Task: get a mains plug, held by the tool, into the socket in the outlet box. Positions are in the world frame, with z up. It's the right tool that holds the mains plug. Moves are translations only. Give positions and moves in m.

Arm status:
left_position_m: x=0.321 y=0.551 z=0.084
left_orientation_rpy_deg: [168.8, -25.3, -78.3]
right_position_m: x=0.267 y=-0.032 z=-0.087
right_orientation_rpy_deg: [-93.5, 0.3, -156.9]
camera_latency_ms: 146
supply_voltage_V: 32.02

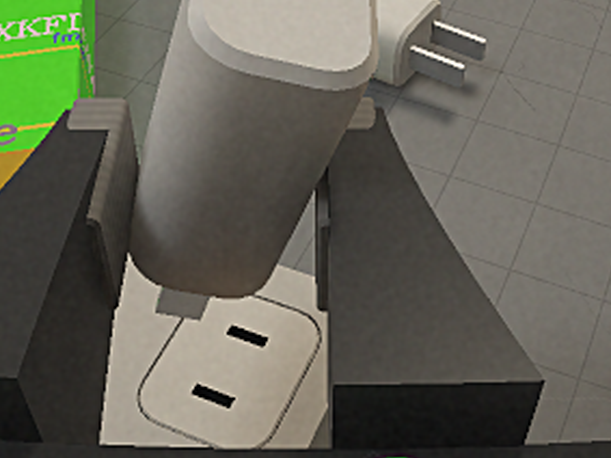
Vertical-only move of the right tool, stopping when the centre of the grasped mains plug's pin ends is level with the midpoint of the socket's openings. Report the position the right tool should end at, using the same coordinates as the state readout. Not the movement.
x=0.267 y=-0.032 z=-0.113
